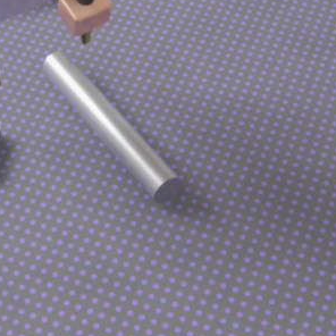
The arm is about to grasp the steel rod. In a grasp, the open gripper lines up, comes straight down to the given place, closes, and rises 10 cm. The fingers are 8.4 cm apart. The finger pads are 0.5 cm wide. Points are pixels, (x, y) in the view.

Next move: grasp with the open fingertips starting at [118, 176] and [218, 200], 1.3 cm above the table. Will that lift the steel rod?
No
